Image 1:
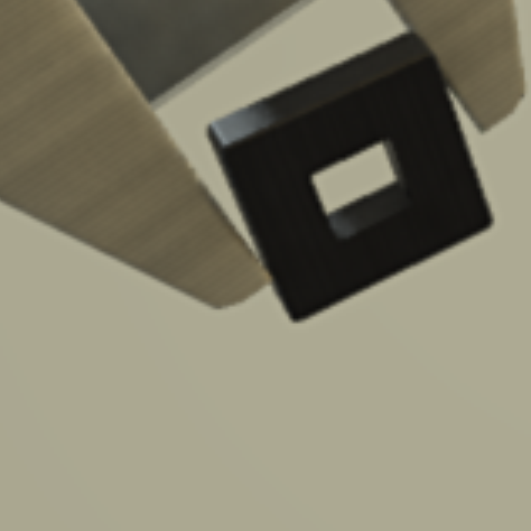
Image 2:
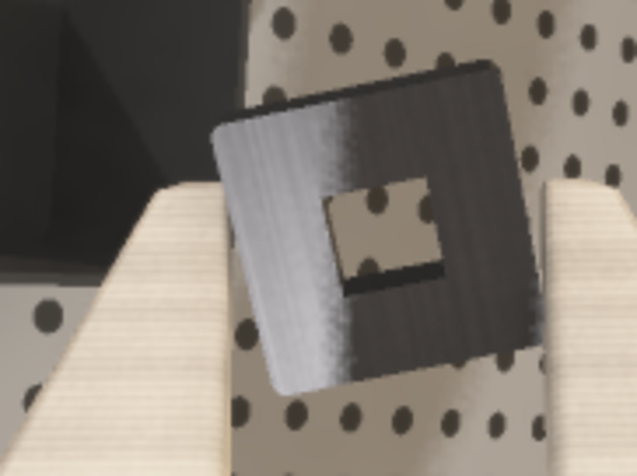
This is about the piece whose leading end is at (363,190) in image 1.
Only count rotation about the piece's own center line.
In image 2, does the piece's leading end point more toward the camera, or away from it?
away
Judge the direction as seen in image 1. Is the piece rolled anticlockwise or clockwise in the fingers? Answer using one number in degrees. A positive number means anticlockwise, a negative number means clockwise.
-11
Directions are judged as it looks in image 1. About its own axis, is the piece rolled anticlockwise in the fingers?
no
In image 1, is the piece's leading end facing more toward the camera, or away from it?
toward
